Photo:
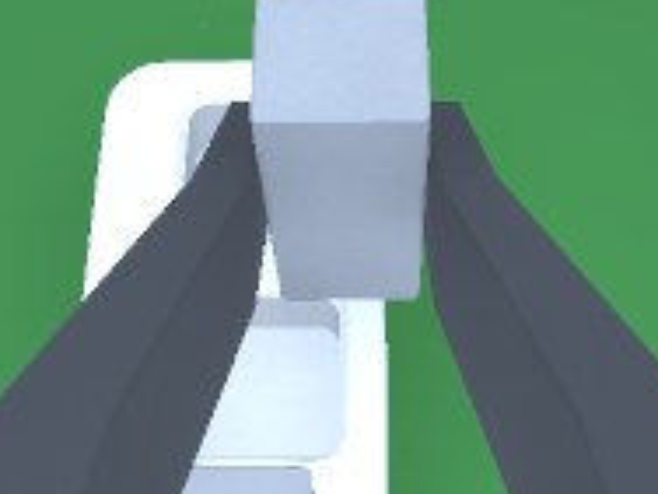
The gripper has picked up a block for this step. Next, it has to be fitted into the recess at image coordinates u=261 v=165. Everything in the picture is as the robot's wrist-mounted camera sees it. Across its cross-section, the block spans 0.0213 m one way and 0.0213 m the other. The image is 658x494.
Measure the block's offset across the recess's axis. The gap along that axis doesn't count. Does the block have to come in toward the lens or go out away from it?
out
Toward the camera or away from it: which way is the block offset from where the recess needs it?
Toward
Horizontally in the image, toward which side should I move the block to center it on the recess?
The left.
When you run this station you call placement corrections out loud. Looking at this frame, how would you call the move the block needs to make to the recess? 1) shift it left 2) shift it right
1
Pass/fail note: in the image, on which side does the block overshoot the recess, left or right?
Right
